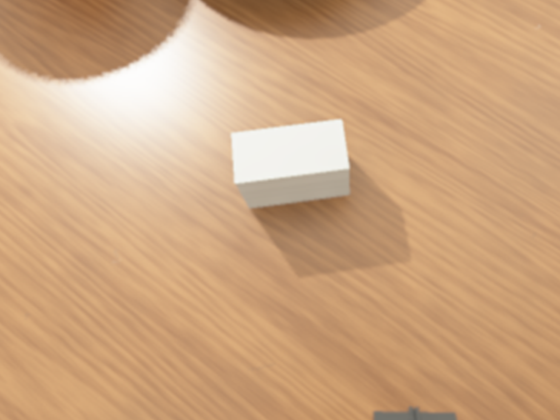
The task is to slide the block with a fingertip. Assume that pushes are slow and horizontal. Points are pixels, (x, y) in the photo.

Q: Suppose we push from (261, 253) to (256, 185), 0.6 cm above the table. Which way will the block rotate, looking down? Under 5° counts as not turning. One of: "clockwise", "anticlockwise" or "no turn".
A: clockwise
